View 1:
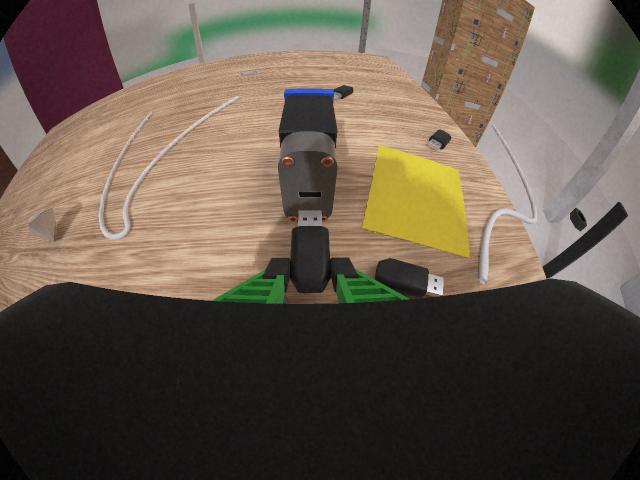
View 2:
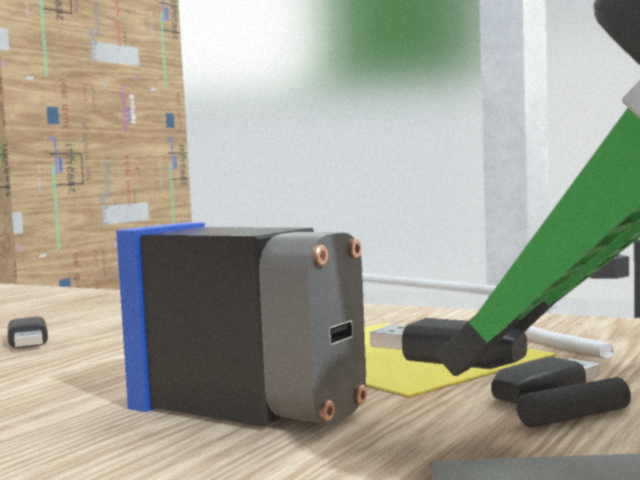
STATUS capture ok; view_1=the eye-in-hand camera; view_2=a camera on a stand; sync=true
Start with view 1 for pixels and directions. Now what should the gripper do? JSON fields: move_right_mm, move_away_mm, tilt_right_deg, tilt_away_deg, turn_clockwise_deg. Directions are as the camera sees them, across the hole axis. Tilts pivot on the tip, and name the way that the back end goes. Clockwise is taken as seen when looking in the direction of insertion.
{"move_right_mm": 0.0, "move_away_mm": 0.1, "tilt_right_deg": 0, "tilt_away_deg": 0, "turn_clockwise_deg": 0}
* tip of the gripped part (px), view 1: [310, 212]
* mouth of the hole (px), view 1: [310, 194]
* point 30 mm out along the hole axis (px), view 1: [310, 239]
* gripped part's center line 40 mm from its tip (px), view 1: [310, 284]
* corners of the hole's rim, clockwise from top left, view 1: [299, 191], [321, 191], [320, 197], [299, 197]
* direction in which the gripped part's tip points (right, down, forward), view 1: [-0.03, -0.85, 0.52]
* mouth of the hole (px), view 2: [341, 332]
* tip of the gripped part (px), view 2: [379, 335]
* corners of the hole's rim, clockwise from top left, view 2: [329, 328], [351, 321], [352, 336], [330, 344]
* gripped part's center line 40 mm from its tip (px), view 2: [509, 347]
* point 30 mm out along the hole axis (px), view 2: [430, 340]
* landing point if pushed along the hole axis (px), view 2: [341, 332]
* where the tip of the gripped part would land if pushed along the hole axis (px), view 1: [310, 194]
